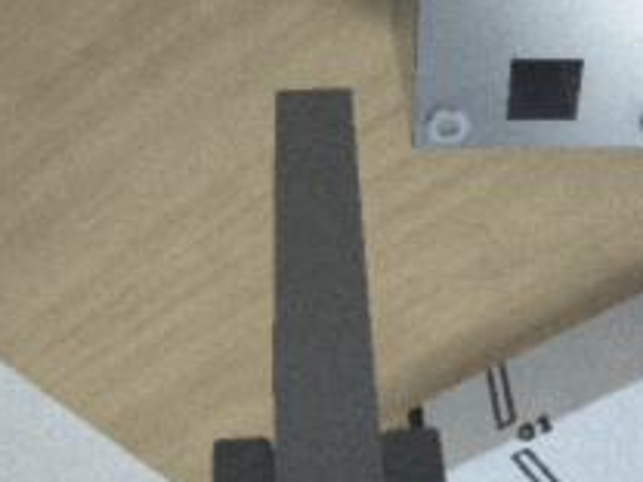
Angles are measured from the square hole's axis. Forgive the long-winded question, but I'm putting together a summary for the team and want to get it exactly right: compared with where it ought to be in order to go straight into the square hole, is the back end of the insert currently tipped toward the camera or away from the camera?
Away

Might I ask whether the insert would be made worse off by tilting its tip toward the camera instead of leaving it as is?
Yes

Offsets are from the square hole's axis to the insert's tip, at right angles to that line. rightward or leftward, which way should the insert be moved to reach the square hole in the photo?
rightward
